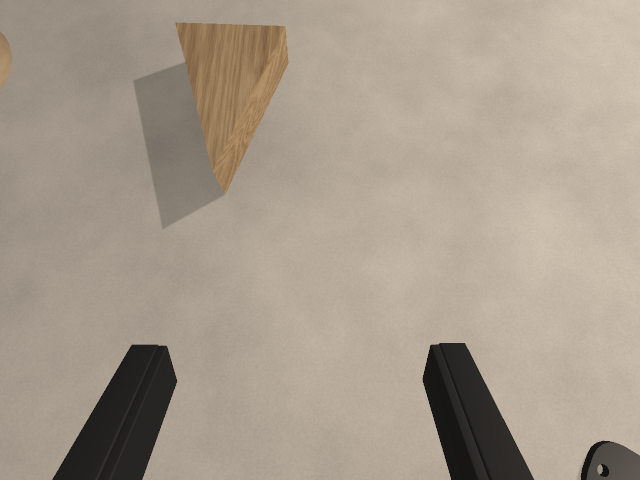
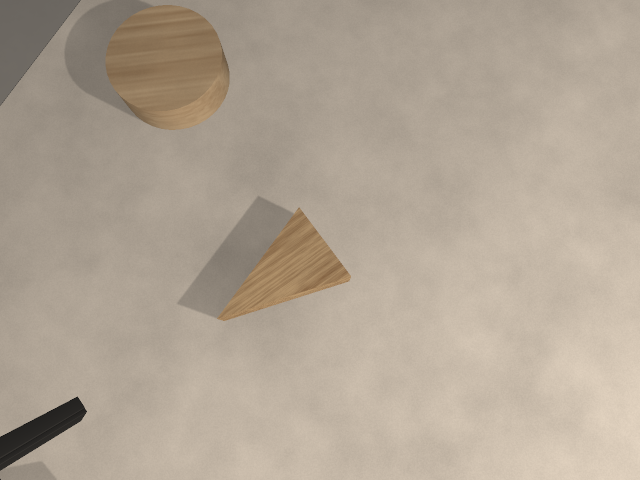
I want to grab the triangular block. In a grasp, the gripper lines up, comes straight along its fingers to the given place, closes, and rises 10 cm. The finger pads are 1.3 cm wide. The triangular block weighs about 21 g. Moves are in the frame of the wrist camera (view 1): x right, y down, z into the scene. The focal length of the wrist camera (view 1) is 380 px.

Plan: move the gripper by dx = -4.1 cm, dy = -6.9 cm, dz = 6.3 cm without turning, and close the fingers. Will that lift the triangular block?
Yes.

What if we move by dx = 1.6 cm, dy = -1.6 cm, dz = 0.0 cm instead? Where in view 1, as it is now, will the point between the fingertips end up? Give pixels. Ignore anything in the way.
(365, 295)

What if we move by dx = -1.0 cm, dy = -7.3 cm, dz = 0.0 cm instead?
(257, 54)

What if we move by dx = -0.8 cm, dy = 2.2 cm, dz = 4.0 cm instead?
(284, 387)

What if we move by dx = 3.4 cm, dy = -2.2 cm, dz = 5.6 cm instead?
(395, 258)
